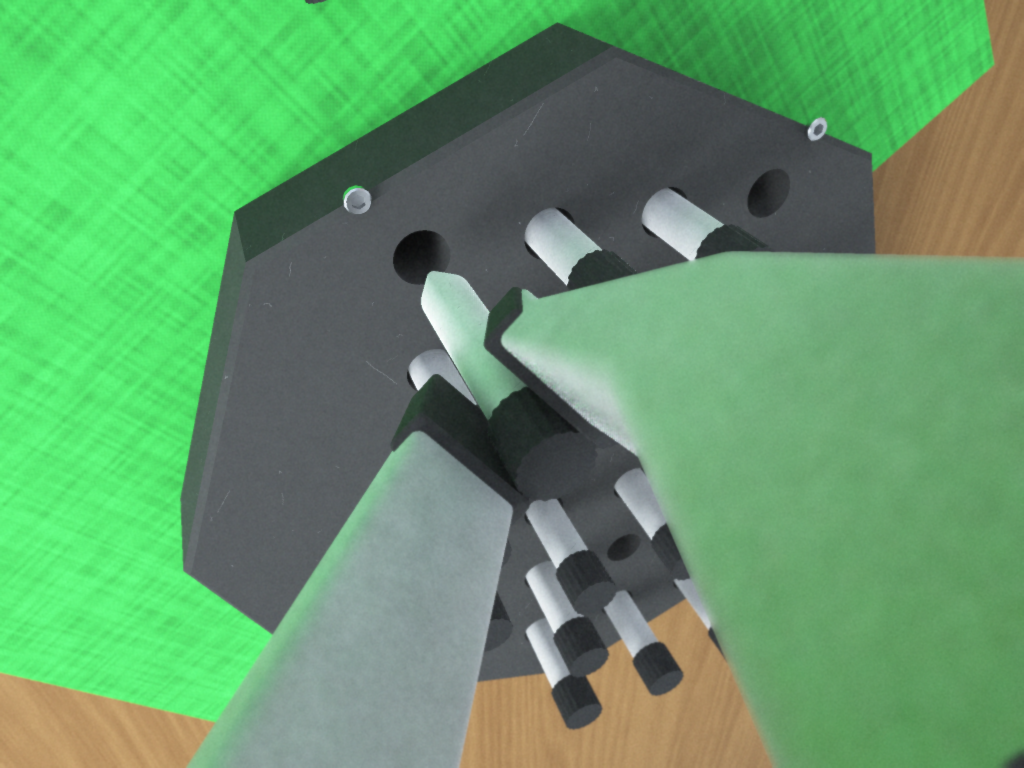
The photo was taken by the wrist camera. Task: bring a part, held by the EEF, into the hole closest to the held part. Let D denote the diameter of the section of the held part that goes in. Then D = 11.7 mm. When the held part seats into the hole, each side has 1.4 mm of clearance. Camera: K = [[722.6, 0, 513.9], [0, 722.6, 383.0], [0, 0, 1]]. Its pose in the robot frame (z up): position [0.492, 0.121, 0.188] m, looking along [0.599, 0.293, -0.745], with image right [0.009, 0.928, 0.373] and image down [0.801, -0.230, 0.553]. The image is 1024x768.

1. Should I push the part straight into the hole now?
Yes. It's lined up and straight, so guide it straight in.
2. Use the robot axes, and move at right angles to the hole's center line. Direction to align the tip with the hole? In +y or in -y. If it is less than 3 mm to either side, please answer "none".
none
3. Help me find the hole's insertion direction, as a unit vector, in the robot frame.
[0.00, 0.00, -1.00]
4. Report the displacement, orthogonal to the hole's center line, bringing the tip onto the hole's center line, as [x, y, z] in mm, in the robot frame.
[-0.2, 0.2, 0.0]
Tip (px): x=433, y=276
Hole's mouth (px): x=422, y=258
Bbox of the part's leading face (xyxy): [427, 271, 439, 282]
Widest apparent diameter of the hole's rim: 59 px
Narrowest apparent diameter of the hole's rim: 52 px
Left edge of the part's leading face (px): x=427, y=277
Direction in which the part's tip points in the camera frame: [-0.37, -0.56, 0.74]
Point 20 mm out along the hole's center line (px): x=447, y=296
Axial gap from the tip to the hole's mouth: 9.7 mm
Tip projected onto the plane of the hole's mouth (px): x=421, y=259
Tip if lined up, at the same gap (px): x=433, y=275
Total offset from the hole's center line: 0.3 mm
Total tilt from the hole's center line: 0°
